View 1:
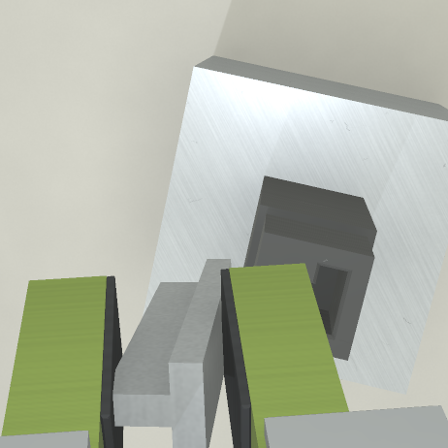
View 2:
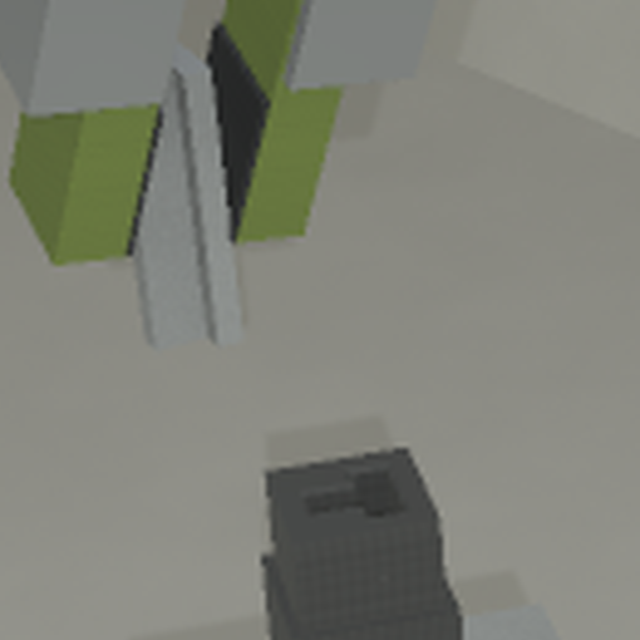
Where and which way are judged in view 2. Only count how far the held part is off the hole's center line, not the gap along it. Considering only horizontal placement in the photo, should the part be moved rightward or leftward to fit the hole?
It should be moved rightward.
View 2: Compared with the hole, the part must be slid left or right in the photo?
Right
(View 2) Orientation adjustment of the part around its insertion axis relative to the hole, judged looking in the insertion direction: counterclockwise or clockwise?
clockwise
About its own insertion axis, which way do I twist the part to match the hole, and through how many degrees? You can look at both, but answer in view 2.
Clockwise, through 14 degrees.
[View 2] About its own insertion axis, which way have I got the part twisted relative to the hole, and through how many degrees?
Counterclockwise, through 14 degrees.
